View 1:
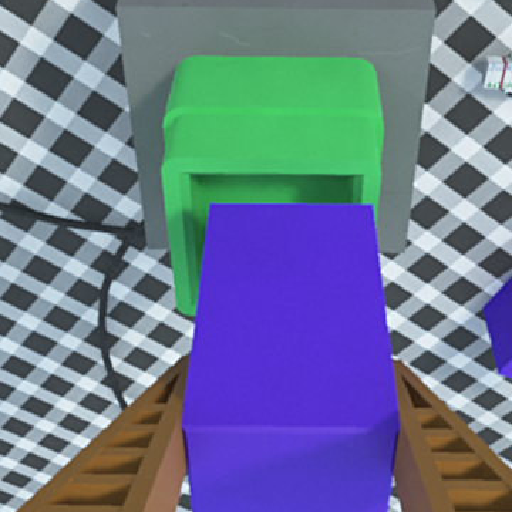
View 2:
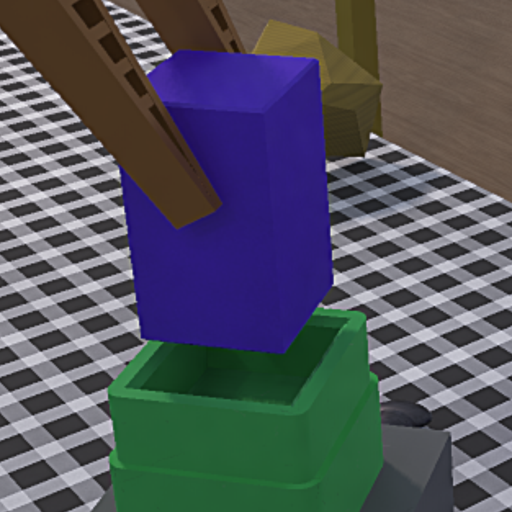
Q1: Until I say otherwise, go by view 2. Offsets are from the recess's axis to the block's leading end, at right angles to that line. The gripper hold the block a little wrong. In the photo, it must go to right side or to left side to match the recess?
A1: Left side
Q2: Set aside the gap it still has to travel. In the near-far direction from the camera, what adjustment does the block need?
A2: Move it nearer the camera.
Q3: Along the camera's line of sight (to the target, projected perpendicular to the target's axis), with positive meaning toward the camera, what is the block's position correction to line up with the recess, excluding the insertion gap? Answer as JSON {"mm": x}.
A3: {"mm": 4.7}
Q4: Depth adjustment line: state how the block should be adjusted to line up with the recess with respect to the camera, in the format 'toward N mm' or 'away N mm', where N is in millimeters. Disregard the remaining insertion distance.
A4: toward 4.7 mm
